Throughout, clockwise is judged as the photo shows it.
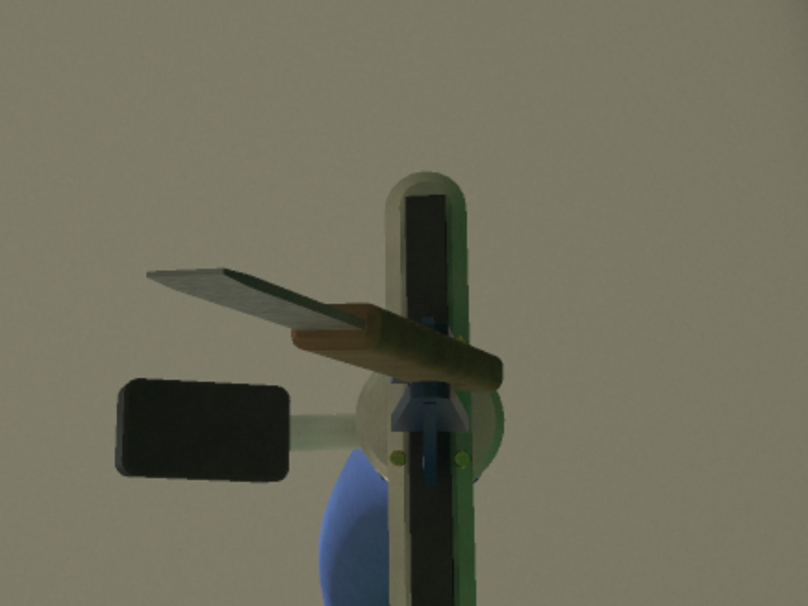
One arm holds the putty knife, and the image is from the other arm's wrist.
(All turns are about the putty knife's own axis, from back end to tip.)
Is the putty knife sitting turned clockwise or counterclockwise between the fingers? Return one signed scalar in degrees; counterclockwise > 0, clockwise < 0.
-4
